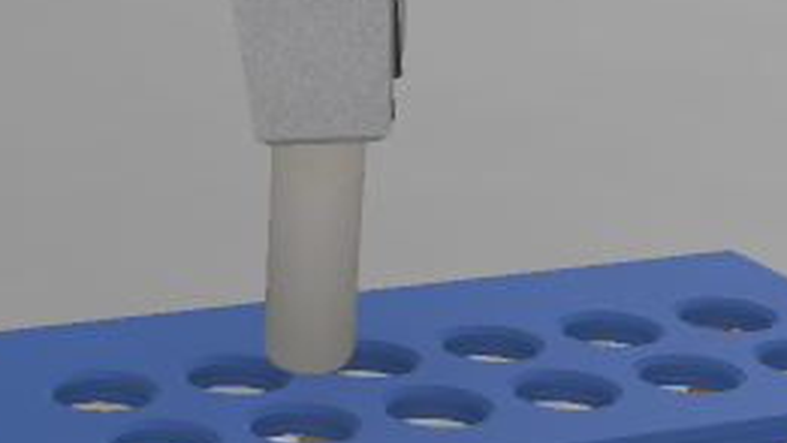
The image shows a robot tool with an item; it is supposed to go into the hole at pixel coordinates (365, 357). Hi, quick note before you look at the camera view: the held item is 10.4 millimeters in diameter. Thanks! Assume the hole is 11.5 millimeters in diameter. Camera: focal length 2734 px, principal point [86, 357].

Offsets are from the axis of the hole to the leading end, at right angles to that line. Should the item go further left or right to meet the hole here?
right
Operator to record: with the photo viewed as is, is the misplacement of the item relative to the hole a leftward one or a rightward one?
Leftward
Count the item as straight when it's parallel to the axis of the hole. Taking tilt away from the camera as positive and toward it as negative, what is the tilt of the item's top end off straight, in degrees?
-9°
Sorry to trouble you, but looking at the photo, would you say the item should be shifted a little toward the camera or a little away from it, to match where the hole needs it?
away
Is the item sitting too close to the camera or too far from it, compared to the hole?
Too close
